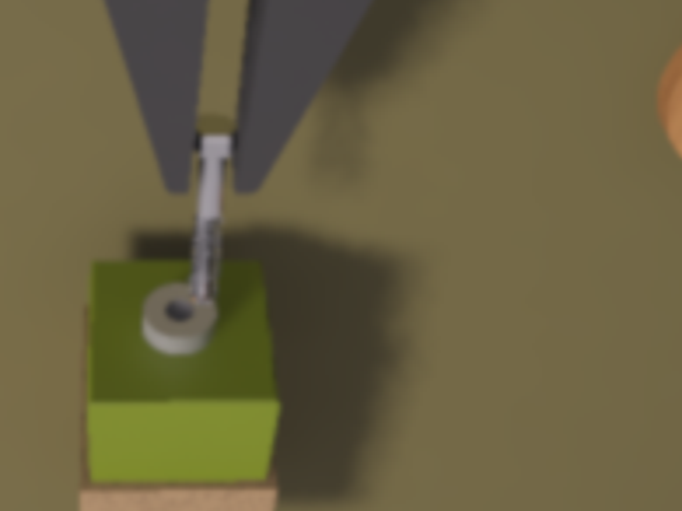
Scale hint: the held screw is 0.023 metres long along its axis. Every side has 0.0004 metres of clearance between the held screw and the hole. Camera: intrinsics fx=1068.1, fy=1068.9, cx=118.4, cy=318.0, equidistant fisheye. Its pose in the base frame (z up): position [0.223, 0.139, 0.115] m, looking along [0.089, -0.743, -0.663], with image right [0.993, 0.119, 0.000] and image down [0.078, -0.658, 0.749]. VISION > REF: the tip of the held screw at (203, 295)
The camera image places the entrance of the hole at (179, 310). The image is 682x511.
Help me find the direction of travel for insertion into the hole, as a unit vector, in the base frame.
[0.13, -0.99, 0.00]

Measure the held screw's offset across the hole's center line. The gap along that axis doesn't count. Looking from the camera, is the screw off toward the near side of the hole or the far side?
Near side

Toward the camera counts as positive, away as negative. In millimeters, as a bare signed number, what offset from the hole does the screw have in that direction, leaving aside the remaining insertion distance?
6.3

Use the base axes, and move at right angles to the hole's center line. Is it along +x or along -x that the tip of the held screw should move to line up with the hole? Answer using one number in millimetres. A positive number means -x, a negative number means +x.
+2.1

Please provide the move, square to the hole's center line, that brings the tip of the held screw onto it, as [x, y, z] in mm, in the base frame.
[-2.1, -0.3, -6.5]

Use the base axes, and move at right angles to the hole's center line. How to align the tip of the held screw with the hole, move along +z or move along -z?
-z

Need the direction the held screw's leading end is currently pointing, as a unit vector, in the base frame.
[0.12, -0.99, 0.09]

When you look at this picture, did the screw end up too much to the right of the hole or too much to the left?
right

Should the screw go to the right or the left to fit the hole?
It should go to the left.

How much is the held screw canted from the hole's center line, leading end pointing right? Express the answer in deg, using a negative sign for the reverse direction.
0

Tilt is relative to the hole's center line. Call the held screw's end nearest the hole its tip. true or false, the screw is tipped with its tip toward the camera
true

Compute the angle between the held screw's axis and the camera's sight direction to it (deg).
48°

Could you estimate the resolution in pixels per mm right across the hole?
8.1

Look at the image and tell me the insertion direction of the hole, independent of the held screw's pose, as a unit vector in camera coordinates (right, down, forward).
[0.01, 0.66, 0.75]

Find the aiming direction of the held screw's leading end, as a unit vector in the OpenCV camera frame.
[0.00, 0.73, 0.69]

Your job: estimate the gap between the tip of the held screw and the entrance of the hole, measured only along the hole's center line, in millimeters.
9.7 mm

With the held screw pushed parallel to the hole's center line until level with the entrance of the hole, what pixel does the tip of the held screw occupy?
(199, 350)
